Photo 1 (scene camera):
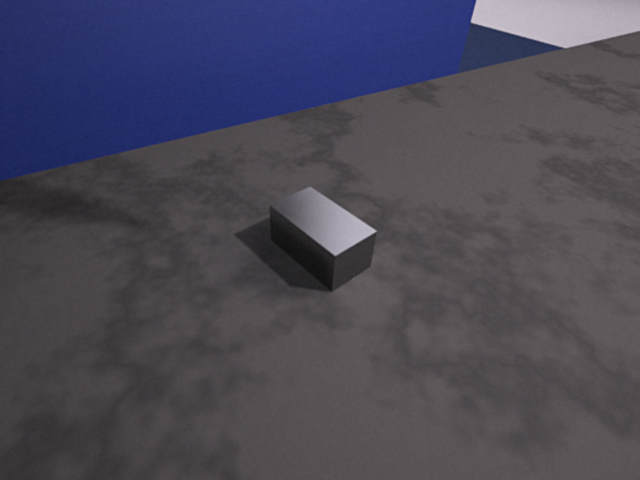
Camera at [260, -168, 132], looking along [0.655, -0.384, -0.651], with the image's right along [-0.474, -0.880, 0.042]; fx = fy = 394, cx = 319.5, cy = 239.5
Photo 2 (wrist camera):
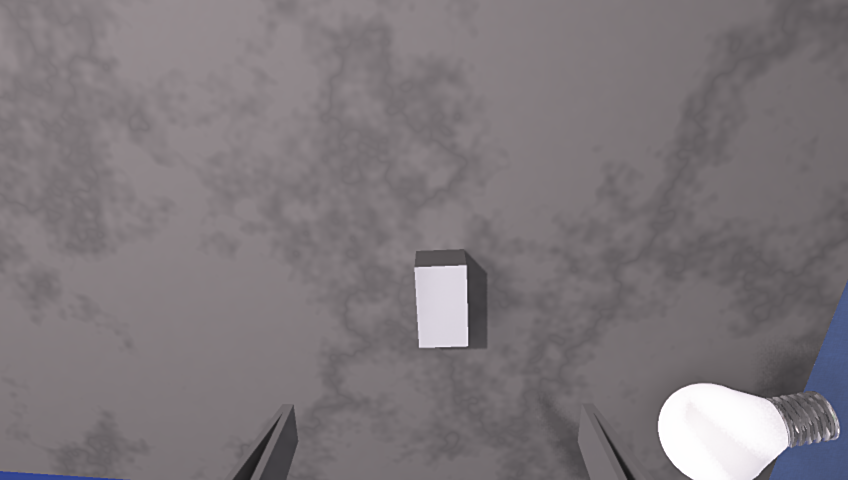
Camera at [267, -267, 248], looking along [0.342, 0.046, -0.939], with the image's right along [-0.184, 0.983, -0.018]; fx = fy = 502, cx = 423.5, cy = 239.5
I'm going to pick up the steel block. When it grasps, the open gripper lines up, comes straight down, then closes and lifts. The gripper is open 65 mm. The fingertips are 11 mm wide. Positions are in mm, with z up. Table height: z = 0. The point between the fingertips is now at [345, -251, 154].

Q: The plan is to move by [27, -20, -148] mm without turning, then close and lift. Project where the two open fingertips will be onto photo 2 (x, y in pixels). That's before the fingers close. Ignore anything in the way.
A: [326, 264] and [450, 264]

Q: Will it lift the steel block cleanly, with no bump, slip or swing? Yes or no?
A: No

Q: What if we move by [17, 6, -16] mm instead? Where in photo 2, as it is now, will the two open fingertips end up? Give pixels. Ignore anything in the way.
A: [328, 435] and [568, 435]

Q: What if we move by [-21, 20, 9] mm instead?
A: [392, 384] and [719, 384]

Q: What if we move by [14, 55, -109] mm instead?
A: [478, 300] and [624, 299]

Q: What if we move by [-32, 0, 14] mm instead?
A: [292, 335] and [653, 333]

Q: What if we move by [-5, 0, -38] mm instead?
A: [330, 322] and [549, 321]

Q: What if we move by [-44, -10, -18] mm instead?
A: [290, 210] and [570, 207]
